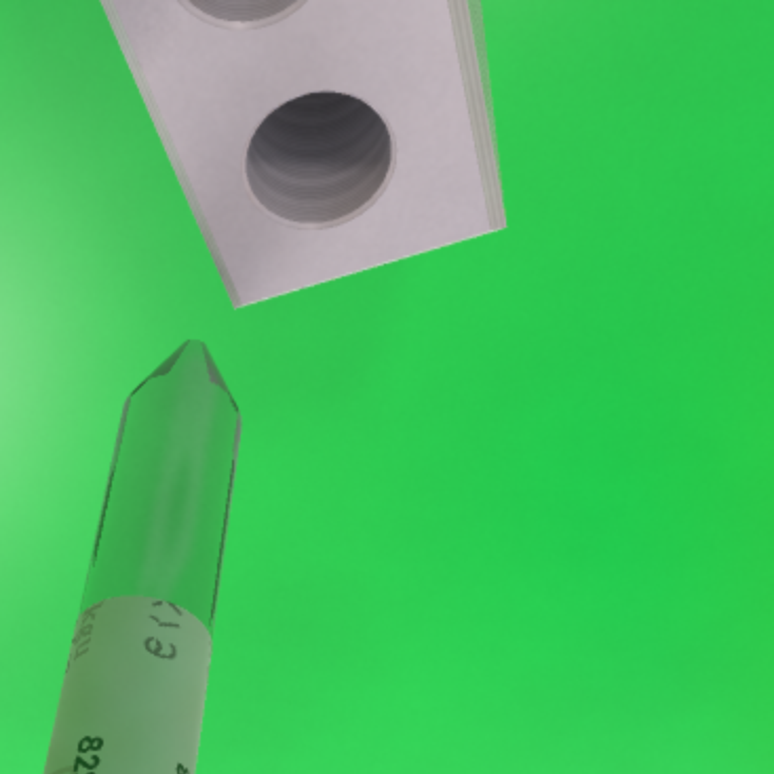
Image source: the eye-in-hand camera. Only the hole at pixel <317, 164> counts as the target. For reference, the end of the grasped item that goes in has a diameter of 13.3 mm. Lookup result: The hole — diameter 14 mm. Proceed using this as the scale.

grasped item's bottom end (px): (194,351)
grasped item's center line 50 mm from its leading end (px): (131,706)
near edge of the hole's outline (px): (323,95)
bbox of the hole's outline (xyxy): [245, 95, 391, 226]
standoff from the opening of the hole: 1.8 mm
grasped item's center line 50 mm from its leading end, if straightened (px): (171,733)
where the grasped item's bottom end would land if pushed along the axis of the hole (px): (194,340)
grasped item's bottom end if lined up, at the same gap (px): (317,176)
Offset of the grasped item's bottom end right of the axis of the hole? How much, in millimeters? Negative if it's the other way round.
-12.4
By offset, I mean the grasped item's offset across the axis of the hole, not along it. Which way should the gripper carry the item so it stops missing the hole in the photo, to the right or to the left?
It should carry it to the right.
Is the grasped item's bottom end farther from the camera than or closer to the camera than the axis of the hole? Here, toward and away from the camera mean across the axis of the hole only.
farther
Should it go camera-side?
Yes.
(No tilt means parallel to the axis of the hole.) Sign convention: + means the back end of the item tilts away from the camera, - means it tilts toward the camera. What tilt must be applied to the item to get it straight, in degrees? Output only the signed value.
+5
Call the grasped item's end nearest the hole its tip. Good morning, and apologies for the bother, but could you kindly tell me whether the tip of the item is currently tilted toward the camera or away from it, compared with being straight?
Away
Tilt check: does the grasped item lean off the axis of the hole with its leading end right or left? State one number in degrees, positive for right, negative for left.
4
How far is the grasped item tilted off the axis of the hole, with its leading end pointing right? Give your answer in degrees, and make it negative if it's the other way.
4
